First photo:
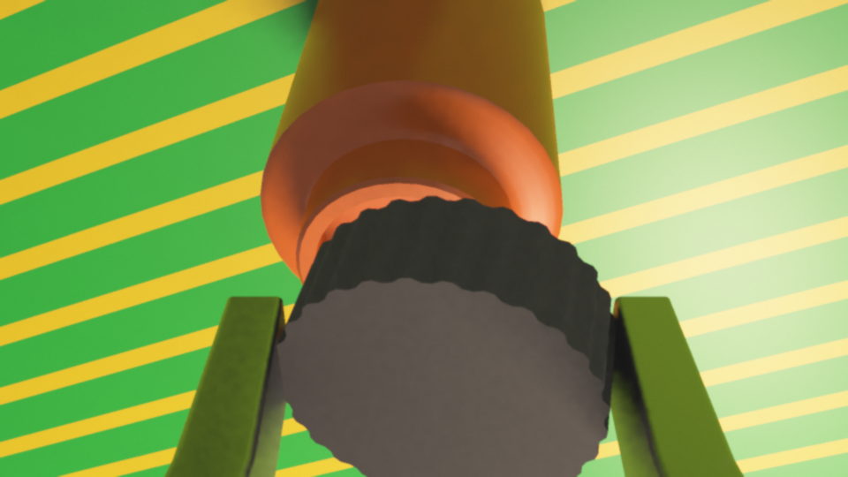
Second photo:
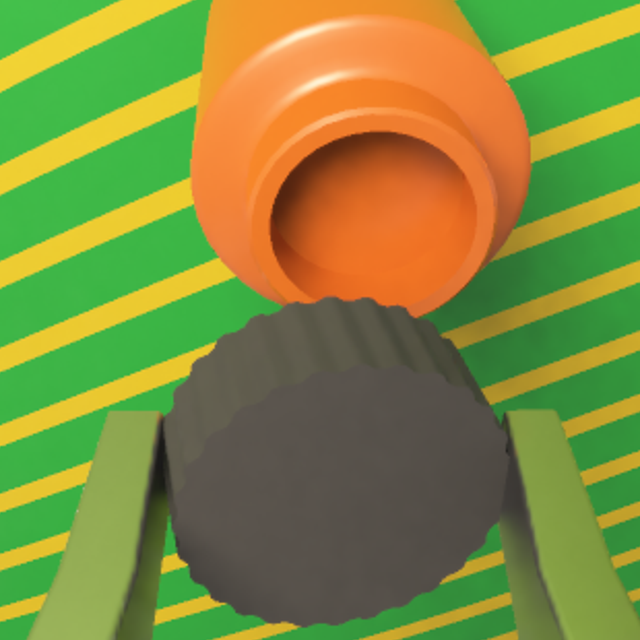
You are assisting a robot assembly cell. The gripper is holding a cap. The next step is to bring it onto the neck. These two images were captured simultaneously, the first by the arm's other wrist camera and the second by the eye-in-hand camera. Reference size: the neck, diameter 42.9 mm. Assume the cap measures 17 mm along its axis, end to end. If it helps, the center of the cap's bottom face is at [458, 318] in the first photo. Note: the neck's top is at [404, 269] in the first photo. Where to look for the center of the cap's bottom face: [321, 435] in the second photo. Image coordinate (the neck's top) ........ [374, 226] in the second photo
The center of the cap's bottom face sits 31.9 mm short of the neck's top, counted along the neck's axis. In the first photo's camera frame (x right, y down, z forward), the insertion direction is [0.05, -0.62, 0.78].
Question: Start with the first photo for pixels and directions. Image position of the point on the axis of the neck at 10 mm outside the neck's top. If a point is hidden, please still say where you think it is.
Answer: [401, 304]
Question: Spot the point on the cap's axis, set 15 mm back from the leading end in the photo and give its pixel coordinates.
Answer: [440, 391]
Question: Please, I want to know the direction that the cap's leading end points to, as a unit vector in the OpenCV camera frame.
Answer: [0.20, -0.65, 0.73]
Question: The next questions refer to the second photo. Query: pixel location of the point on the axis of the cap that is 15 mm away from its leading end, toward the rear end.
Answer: [344, 500]
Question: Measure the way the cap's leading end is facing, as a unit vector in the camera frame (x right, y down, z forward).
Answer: [-0.20, -0.54, 0.81]
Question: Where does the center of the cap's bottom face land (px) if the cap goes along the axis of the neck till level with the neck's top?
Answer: [309, 316]
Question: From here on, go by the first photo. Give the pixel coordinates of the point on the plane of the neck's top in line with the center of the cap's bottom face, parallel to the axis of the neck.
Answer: [462, 197]
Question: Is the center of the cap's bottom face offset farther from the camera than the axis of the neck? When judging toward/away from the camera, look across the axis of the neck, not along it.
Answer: no
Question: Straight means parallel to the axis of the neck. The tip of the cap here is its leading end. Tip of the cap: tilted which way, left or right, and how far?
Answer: 8° to the right
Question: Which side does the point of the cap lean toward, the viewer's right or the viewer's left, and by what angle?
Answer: The viewer's right, 8°
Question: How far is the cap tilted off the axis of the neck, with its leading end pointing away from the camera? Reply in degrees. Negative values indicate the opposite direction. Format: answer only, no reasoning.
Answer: -3
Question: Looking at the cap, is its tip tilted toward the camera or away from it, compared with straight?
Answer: toward
